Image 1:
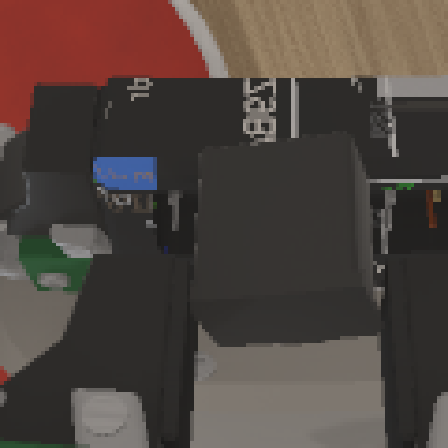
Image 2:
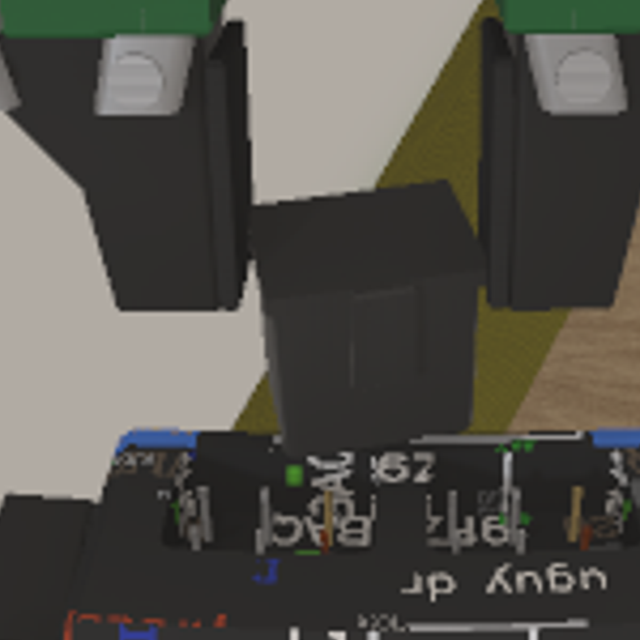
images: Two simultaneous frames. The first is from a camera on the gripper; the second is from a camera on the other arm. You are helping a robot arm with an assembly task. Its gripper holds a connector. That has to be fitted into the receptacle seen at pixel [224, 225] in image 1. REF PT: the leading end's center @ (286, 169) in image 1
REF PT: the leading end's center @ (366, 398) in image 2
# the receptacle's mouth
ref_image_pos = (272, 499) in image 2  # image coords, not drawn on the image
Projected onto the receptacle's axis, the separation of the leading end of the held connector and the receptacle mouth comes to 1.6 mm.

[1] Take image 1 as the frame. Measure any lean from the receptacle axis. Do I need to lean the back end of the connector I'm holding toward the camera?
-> Yes.

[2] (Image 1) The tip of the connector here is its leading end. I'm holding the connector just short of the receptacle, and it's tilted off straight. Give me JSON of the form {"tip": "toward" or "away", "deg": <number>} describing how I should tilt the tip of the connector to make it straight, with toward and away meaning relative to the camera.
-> {"tip": "away", "deg": 8.4}

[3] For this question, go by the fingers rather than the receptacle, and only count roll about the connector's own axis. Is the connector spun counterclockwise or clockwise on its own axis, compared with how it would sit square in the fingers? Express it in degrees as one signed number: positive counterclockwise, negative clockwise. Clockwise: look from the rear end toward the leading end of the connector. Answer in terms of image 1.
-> 13.0

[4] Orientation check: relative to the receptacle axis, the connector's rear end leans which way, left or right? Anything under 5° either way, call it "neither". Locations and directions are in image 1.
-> neither

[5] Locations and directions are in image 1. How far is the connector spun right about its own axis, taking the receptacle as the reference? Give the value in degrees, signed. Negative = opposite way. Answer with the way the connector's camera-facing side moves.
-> -13.0

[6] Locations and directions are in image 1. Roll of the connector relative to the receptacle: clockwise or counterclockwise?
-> counterclockwise

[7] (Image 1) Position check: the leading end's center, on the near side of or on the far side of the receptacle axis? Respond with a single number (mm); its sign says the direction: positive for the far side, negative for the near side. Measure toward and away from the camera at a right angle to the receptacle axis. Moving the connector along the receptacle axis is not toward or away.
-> -15

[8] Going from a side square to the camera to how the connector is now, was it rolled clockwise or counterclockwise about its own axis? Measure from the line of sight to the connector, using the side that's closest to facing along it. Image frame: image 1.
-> counterclockwise
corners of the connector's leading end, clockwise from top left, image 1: (197, 147), (350, 129), (371, 187), (229, 203)
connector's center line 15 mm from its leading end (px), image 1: (286, 277)
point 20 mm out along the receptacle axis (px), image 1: (219, 352)
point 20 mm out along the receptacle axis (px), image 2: (261, 317)
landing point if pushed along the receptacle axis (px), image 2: (367, 411)
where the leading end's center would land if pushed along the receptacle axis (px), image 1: (286, 159)

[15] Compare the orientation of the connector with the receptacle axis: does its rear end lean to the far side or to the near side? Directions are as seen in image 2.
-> near side

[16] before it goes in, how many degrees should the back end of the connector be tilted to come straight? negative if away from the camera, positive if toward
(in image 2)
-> -8.4°
